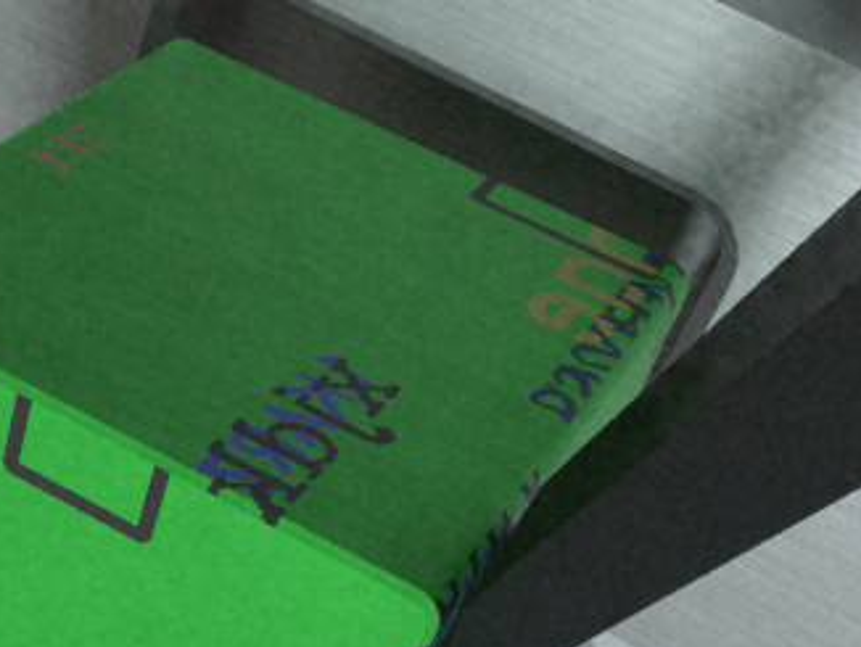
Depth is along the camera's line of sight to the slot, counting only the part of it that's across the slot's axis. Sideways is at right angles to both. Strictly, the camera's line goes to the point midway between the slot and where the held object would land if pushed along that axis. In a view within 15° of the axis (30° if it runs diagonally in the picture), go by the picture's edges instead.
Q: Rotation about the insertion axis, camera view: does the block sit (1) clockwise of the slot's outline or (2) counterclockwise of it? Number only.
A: 2

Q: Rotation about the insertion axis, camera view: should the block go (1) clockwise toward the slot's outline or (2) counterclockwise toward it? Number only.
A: 1

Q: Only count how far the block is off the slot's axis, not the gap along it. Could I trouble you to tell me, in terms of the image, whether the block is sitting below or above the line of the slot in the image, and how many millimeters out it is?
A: Below, 2.0 mm

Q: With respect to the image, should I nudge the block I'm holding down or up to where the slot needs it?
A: up

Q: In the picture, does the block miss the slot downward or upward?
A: It misses downward in the picture.

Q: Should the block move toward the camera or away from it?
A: away
